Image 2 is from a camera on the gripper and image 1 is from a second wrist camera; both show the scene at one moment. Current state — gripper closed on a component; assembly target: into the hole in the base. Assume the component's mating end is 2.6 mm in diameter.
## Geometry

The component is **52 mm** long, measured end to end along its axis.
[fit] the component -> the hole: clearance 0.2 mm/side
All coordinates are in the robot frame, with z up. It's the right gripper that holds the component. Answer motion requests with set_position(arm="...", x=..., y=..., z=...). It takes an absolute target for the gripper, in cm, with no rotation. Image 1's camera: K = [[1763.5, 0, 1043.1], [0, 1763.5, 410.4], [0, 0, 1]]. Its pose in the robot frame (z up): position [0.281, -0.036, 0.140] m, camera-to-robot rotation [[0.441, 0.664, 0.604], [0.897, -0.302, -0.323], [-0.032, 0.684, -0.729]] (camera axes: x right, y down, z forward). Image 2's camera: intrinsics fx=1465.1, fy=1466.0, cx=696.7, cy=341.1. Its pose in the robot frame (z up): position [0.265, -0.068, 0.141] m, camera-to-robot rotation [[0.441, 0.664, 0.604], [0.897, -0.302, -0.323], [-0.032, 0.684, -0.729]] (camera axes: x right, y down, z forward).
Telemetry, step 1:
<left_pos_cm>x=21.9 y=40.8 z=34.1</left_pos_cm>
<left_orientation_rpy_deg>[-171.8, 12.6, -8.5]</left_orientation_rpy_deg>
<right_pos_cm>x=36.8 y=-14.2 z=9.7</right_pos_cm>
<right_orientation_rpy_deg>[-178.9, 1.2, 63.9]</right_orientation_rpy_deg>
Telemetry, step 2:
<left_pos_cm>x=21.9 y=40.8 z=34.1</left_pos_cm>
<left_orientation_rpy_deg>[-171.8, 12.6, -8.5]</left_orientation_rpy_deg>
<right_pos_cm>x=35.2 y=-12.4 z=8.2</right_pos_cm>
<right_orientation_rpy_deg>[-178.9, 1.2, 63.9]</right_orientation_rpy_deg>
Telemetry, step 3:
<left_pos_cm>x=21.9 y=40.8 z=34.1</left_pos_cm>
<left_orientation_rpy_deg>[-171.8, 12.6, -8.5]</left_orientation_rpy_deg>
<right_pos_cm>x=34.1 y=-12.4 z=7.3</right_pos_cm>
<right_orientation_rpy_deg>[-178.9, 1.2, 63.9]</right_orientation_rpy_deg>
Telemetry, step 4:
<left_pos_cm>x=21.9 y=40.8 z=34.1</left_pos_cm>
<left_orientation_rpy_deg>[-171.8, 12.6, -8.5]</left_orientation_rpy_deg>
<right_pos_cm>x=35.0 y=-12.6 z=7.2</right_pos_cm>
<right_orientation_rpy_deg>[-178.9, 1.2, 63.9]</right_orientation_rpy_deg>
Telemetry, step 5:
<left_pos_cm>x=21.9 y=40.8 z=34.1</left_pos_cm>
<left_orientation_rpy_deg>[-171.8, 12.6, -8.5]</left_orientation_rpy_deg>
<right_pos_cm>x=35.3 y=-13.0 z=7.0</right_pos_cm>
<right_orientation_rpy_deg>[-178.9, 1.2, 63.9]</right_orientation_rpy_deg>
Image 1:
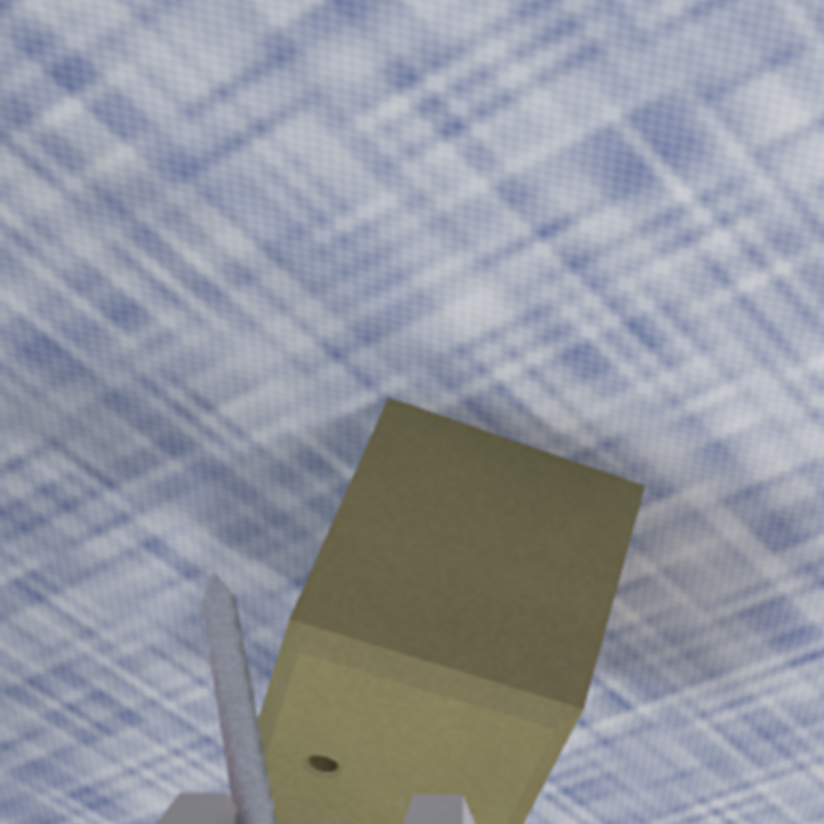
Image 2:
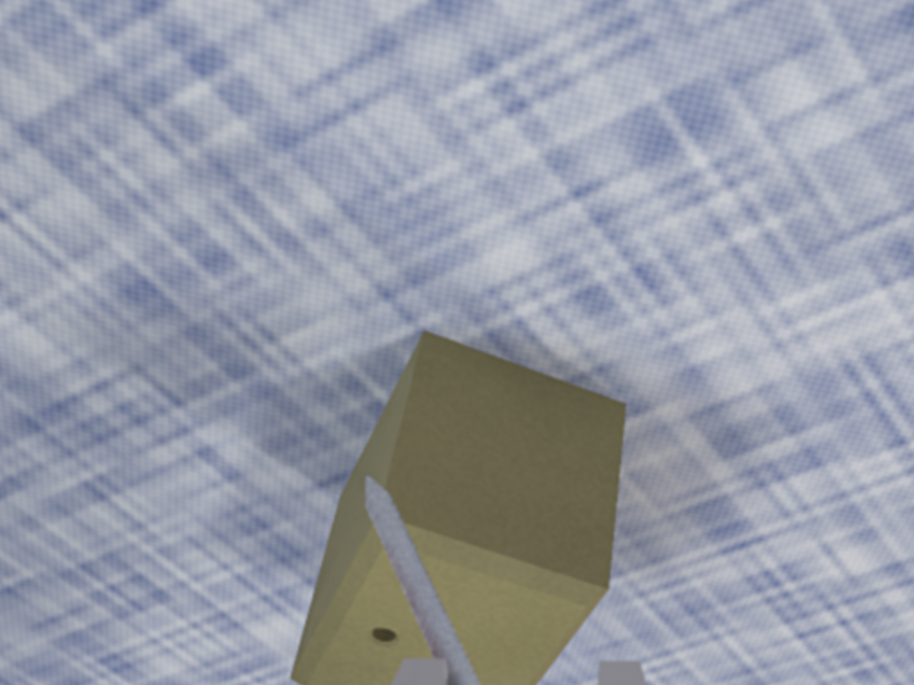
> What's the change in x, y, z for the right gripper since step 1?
x=-1.5 y=1.2 z=-2.7
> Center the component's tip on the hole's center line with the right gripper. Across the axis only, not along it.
set_position(arm="right", x=38.9, y=-15.5, z=7.0)
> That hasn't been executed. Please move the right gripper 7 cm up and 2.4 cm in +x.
set_position(arm="right", x=37.7, y=-13.0, z=14.0)
